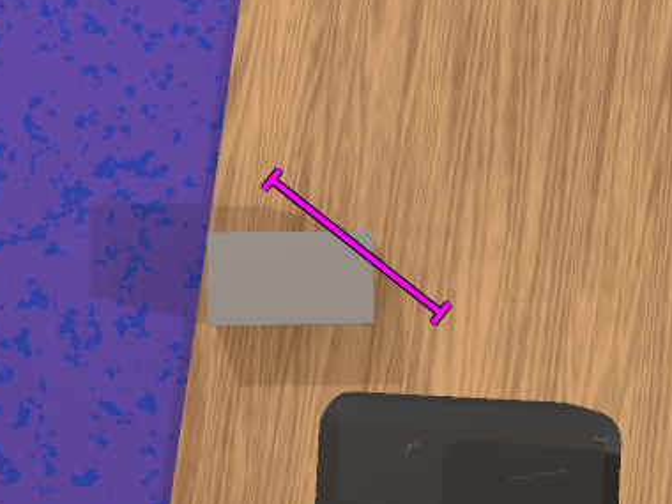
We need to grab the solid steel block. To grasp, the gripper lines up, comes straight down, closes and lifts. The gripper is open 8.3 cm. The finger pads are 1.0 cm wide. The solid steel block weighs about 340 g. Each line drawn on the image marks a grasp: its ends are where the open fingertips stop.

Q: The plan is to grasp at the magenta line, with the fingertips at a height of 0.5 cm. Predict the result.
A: It slips out as the fingers close.
